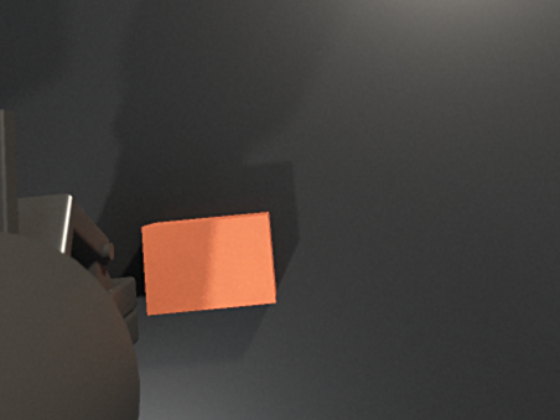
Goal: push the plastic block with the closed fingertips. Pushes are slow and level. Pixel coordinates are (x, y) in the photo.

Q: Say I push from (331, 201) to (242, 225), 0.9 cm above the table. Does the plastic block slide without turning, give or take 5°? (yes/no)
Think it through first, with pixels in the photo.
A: In the photo, it goes mostly left.
The center of mass is at (211, 260).
The push's line passes above the center of mass.
Pushing left, above the center of mass, turns it counterclockwise.
Answer: no
